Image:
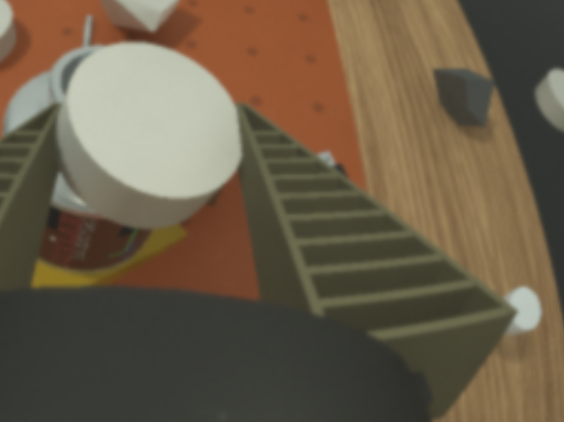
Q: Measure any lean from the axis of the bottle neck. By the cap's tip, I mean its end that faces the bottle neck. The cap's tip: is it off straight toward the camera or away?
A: Away, by 3°.

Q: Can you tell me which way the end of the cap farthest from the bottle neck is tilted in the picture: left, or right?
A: Right

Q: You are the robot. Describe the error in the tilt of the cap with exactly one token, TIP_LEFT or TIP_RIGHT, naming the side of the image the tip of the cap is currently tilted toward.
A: TIP_LEFT

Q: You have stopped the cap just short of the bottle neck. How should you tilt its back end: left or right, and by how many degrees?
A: Left, 6°

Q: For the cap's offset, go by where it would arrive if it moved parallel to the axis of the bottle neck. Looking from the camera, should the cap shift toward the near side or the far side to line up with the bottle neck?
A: Far side

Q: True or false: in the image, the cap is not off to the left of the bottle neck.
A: True

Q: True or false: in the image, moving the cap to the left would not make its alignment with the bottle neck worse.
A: True

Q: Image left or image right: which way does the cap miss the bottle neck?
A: Image right
